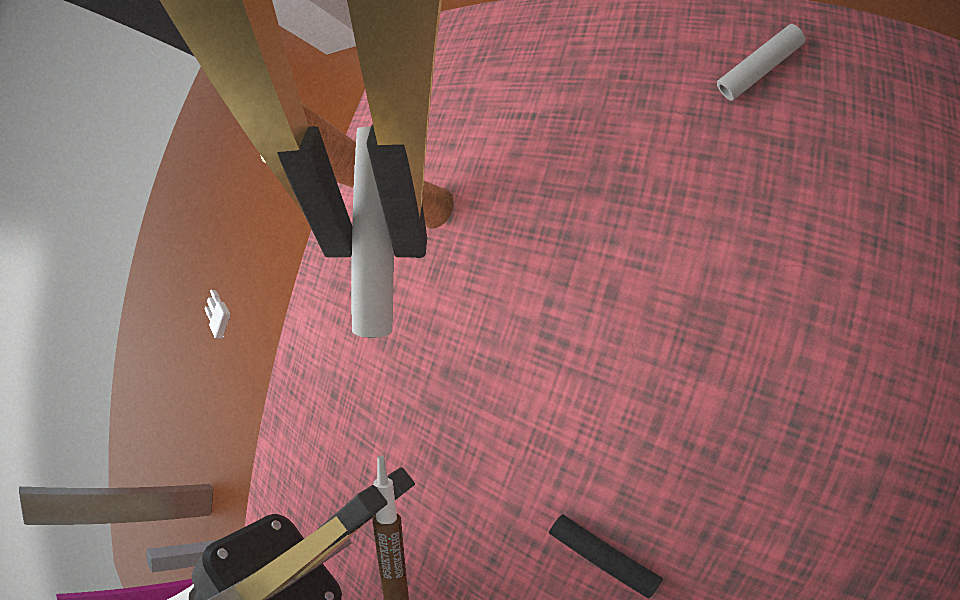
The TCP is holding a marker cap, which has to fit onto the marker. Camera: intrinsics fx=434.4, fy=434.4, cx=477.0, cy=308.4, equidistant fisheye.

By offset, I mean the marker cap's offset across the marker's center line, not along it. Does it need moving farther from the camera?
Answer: No.
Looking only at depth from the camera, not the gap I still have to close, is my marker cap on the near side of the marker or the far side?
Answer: It's on the far side.
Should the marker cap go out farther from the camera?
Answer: No
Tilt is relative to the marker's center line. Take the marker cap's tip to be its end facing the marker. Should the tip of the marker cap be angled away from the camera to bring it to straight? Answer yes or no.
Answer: no
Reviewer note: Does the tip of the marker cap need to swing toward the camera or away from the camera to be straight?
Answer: The tip needs to swing 5° toward the camera.
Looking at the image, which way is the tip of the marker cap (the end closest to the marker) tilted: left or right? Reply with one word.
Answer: left
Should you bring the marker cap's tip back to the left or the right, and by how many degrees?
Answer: The right, 2°
